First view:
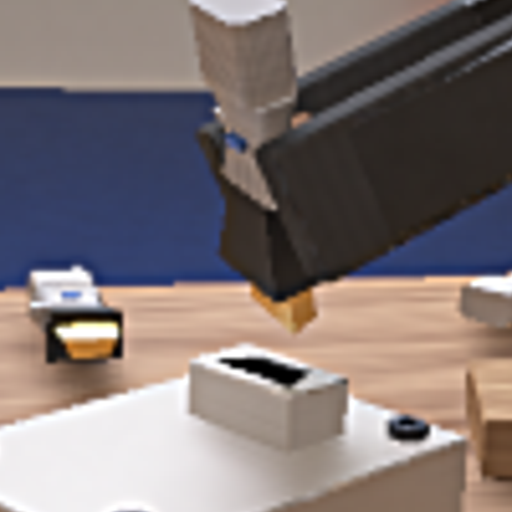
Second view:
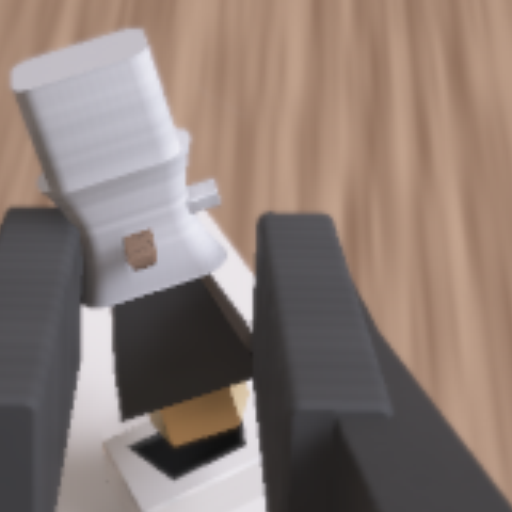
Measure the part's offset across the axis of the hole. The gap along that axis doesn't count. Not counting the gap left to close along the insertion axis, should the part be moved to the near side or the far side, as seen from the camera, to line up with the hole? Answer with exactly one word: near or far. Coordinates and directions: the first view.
near
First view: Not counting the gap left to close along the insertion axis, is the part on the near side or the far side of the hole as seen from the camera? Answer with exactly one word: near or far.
far
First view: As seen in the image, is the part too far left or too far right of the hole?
Too far right
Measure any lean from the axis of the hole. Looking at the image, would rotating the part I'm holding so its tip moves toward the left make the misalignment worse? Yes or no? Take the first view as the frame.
No
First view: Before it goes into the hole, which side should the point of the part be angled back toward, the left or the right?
It should be angled back toward the left.
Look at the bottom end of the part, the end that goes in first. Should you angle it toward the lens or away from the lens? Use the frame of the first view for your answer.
toward
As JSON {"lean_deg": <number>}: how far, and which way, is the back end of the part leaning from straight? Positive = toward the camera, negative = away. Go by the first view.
{"lean_deg": 18}
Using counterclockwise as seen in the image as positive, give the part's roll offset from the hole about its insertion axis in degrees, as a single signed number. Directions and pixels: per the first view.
-16
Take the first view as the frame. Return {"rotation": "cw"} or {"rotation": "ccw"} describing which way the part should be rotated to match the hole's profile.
{"rotation": "ccw"}
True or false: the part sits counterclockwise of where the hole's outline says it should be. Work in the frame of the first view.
False.
